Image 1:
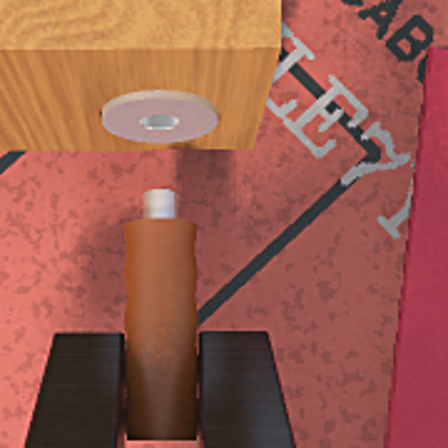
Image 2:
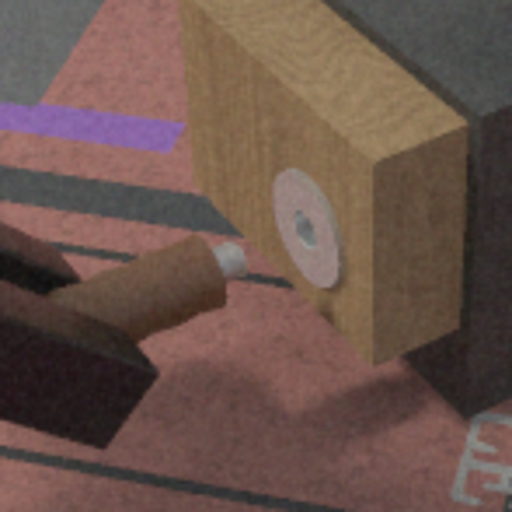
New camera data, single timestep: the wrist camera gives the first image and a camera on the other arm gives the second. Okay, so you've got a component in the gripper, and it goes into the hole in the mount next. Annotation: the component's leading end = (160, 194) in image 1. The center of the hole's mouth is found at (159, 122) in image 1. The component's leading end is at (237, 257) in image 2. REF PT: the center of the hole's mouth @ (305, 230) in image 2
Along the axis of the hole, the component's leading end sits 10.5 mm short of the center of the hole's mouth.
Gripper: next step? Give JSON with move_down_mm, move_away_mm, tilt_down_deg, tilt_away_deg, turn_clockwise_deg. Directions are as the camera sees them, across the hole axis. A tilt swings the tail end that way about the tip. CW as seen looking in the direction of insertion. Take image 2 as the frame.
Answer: {"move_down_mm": 0.1, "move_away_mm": 0.1, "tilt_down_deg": 0, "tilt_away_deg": 0, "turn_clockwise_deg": 0}
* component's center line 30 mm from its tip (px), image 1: (161, 405)
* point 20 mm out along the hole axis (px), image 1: (160, 260)
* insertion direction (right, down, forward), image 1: [-0.01, -1.00, 0.07]
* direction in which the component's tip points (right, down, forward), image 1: [-0.01, -1.00, 0.07]
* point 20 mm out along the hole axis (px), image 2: (175, 285)
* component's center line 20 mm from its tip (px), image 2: (104, 314)
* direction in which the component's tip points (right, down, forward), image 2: [0.85, -0.39, 0.36]
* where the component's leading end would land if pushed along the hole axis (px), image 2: (305, 229)
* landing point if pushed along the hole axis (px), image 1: (159, 121)
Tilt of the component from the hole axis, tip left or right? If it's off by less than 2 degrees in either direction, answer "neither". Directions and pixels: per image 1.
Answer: neither
